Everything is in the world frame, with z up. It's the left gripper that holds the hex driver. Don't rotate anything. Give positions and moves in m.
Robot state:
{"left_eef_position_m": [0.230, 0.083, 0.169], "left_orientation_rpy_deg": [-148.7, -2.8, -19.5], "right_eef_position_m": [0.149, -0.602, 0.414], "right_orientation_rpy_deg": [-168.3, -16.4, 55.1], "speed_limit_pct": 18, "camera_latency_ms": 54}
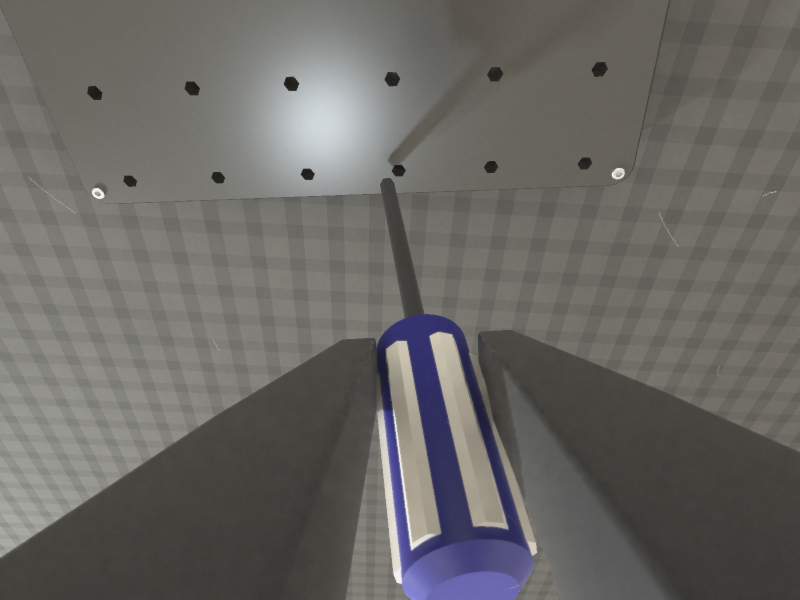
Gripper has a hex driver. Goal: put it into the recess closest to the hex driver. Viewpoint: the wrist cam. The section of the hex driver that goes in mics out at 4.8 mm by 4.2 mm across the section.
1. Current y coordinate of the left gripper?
0.083 m
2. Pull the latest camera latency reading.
54 ms
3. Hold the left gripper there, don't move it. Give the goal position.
[0.230, 0.083, 0.169]
